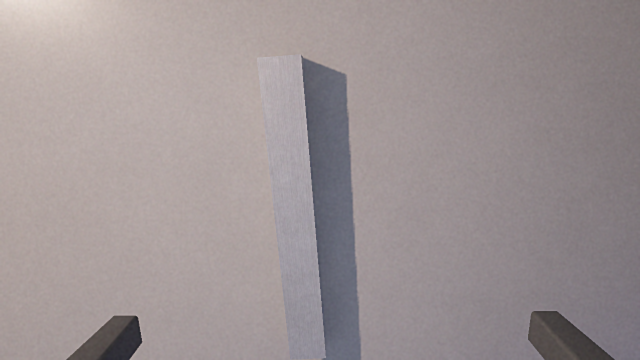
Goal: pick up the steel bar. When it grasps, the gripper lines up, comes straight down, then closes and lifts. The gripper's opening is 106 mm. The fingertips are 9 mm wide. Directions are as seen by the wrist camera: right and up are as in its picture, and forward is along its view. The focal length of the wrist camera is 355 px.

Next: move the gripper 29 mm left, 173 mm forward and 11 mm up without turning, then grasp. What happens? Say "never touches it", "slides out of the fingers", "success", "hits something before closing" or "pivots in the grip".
success

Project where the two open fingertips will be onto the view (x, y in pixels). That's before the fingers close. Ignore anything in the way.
[217, 219] and [356, 216]
